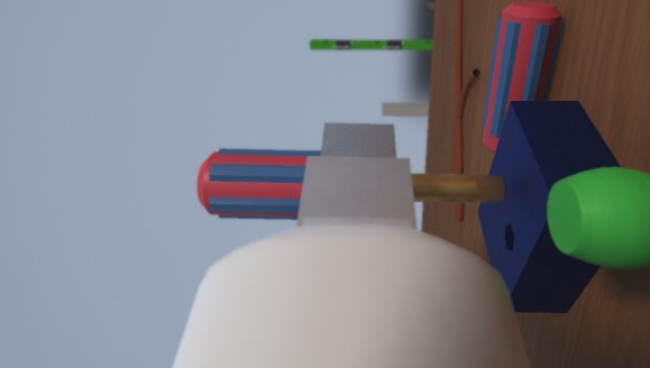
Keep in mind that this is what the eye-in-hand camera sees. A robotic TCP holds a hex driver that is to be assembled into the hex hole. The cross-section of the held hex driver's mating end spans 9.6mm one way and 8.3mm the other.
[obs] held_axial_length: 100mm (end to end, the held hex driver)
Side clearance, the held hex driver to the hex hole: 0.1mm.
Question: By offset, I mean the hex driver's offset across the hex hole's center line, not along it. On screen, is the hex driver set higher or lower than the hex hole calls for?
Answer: higher
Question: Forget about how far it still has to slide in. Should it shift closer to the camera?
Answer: No
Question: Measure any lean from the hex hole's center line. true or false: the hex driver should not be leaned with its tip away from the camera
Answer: true
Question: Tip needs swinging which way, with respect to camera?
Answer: Toward the camera.
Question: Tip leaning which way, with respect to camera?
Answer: Away from the camera.
